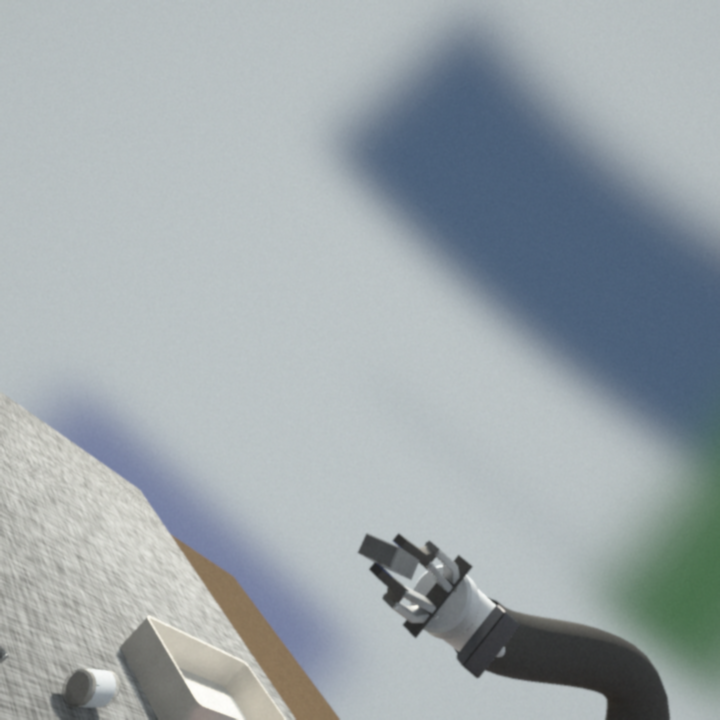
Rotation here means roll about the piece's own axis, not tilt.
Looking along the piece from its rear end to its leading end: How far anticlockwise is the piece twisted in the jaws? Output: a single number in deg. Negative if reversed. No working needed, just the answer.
-16.6
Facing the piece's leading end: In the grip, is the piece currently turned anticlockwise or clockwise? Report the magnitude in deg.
Anticlockwise, 16.6°
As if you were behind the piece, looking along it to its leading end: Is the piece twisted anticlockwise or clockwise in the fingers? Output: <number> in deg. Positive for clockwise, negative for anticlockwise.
16.6
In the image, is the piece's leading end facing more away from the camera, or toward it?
Toward
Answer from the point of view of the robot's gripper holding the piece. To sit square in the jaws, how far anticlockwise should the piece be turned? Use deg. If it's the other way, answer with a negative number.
16.6
